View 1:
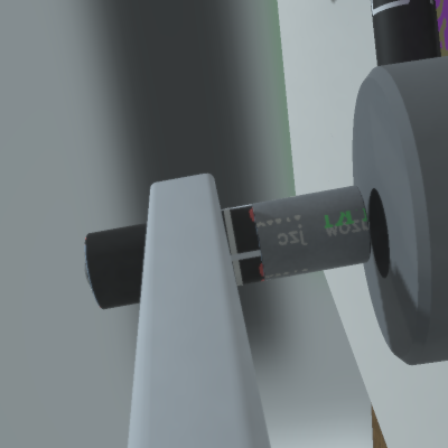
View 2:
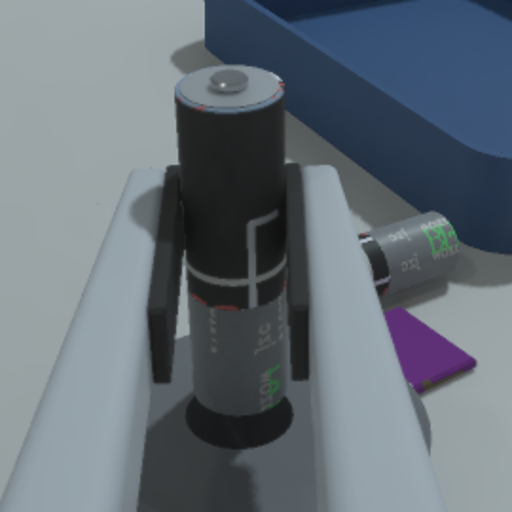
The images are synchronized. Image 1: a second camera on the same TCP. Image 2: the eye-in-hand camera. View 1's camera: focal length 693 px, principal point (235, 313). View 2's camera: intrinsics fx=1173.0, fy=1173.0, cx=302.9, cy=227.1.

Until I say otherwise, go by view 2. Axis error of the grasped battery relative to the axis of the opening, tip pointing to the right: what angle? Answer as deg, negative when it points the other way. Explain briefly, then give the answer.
Tip at (240, 386)
50 mm back along its center line: (229, 85)
If it were straight, that would be at (239, 81)
The difference has a component of 9.8 px to the left
At about 7.71 px/mm, that's 9.8 / 7.71 = 1.3 mm
Its rear end leans asin(1.3 / 50) = 1° that way, so its tip points to the right
Answer: 1
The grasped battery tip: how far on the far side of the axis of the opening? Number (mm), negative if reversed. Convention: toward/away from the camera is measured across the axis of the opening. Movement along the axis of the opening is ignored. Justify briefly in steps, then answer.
View 2: tip at (240, 386), opening at (239, 413)
View 1: tip at (362, 223), opening at (378, 233)
Let g be the gap along the axis, d the offset away from view 2's camera, and s the offset to the right in view 2
s ≈ 0.2 mm
In view 2 it looks 4.0 mm out along the axis: 0.78 g + 0.63 d = 4.0
In view 1 it looks 2.7 mm out along the axis: 0.98 g + 0.16 d - 0.11 s = 2.7
Solving: g = 2.2 mm, d = 3.6 mm
Answer: 3.6
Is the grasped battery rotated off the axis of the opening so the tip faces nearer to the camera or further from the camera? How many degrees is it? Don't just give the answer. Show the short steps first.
Tip at (240, 386)
50 mm back along its center line: (229, 85)
If it were straight, that would be at (239, 81)
The difference has a component of 4.1 px nearer to the camera
At about 3.05 px/mm, that's 4.1 / 3.05 = 1.3 mm
Its rear end leans asin(1.3 / 50) = 1° that way, so its tip points further from the camera
Answer: 1° further
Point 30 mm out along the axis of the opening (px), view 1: (213, 257)
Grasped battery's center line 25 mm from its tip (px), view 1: (227, 247)
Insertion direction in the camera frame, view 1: [0.99, -0.14, -0.02]
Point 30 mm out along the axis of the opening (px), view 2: (238, 241)
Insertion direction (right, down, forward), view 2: [-0.02, 0.86, 0.50]
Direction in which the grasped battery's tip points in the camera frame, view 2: [0.00, 0.85, 0.53]
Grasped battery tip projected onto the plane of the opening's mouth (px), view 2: (240, 398)
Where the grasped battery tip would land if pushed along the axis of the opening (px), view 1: (374, 222)
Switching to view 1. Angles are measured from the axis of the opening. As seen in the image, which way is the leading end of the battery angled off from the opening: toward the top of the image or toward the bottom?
top
